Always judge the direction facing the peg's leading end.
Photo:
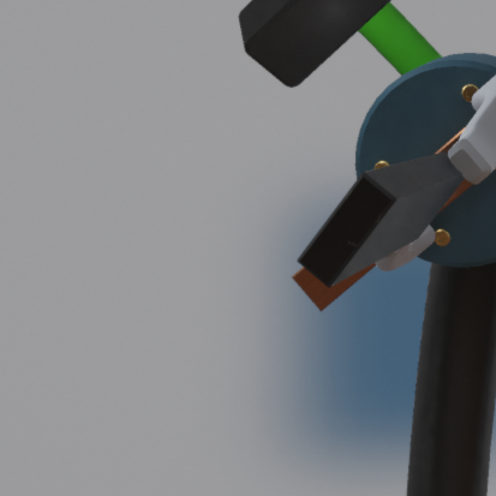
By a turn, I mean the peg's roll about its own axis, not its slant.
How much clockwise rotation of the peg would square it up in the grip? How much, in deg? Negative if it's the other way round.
12
